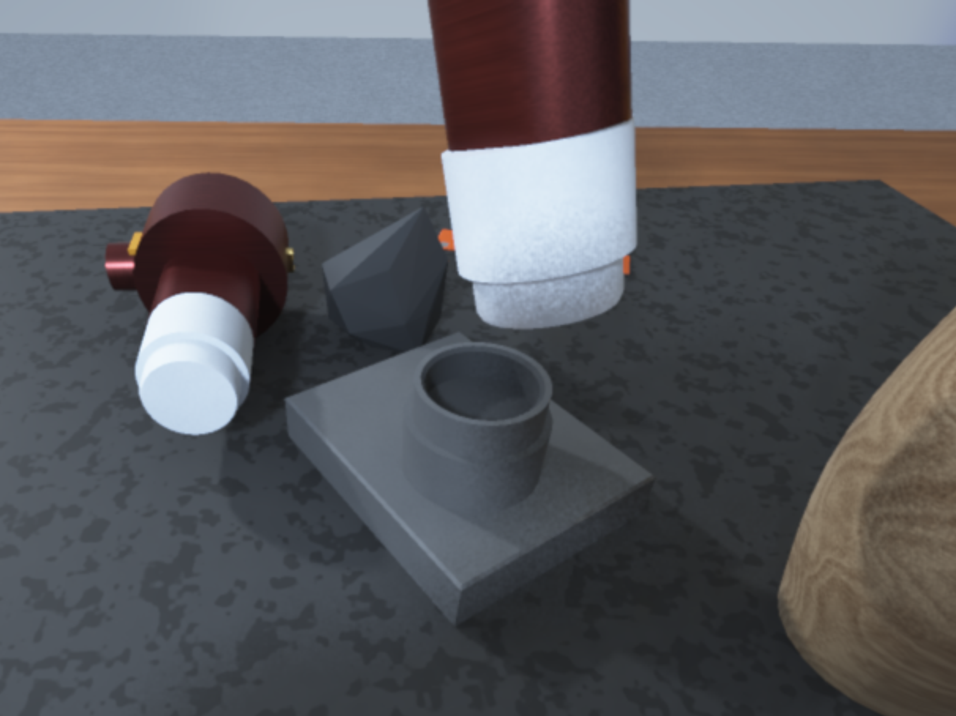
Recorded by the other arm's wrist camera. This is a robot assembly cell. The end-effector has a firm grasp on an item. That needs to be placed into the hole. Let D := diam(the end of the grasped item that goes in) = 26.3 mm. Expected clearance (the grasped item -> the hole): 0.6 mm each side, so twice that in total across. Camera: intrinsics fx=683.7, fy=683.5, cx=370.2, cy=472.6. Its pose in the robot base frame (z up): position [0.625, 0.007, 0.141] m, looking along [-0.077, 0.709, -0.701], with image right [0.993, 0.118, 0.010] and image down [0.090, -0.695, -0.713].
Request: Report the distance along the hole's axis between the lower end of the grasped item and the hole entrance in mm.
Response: 31.8 mm
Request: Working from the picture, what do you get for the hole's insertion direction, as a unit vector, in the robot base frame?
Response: [0.00, 0.00, -1.00]
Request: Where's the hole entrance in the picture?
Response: (482, 380)
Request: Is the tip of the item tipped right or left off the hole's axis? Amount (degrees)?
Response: 16 degrees right
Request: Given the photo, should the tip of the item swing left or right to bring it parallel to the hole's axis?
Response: Left
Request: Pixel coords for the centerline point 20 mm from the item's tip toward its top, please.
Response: (538, 190)
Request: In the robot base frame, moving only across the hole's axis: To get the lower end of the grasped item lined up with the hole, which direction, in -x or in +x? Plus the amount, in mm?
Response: 8.2 mm -x
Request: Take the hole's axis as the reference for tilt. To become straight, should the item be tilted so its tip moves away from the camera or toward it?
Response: It should be tilted so its tip moves away from the camera.
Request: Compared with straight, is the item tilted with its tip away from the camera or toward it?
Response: It's tilted with its tip toward the camera.
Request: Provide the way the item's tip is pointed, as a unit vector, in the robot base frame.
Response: [0.25, -0.23, -0.94]
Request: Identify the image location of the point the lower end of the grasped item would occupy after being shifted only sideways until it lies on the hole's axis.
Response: (501, 255)
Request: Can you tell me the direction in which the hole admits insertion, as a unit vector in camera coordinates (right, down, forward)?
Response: [-0.01, 0.71, 0.70]
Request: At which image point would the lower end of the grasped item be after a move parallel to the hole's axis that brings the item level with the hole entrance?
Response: (520, 433)
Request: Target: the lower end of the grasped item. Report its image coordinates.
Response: (548, 304)
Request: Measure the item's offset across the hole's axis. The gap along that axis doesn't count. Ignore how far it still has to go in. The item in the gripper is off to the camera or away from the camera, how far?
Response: To the camera, 16.8 mm.
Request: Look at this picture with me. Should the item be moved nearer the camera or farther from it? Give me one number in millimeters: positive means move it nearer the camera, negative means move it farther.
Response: -16.8 mm
